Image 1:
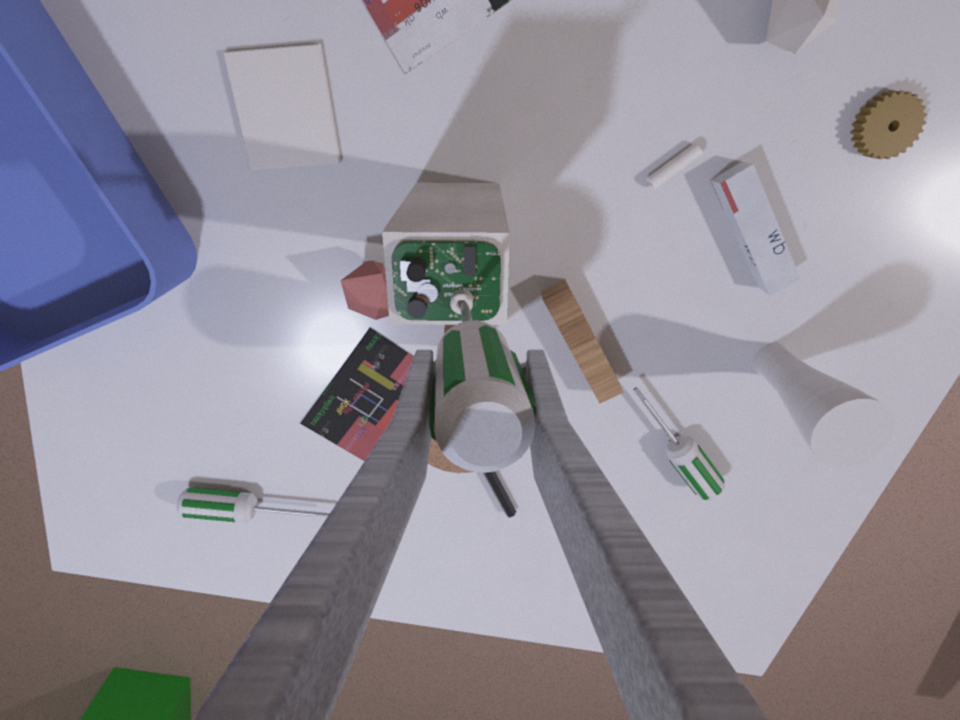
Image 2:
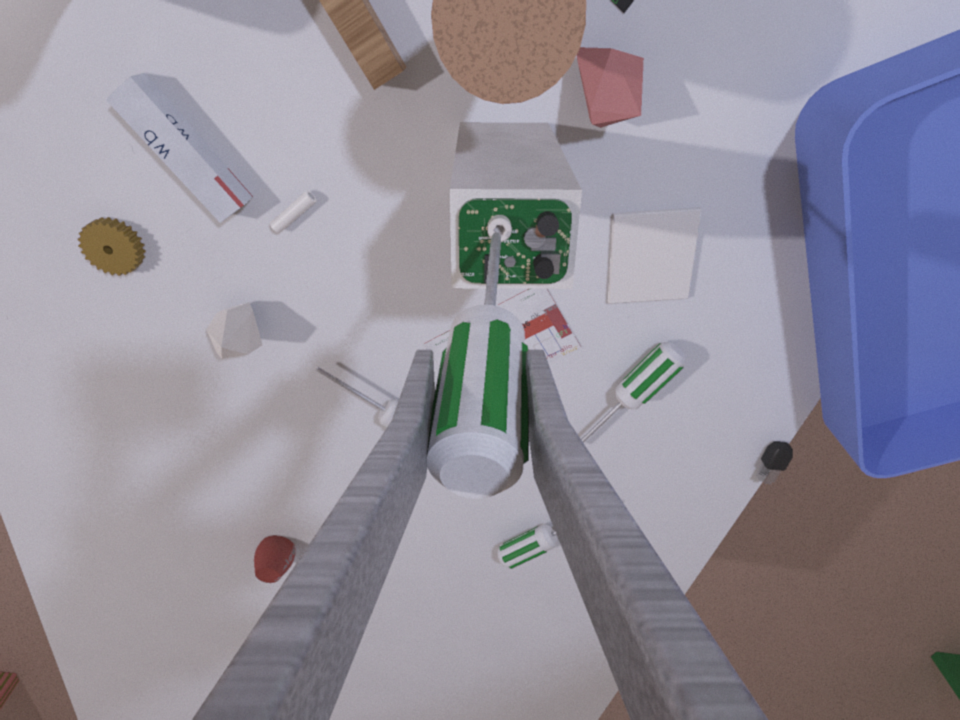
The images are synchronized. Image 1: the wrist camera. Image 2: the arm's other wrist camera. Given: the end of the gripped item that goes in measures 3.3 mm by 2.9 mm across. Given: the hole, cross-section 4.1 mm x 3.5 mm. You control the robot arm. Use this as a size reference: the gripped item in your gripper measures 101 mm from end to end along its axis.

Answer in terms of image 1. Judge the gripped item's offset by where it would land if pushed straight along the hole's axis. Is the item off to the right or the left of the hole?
It's off to the right.
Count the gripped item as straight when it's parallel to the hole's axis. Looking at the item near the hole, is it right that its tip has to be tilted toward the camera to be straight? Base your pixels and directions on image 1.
Yes
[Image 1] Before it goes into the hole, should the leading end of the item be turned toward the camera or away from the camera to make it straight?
toward
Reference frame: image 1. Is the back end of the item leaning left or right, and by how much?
Right, 3°
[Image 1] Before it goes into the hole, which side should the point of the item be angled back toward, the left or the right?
It should be angled back toward the right.
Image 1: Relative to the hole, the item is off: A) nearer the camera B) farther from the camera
A
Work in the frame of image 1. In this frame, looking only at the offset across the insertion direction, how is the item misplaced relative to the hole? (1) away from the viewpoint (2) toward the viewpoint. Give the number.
2
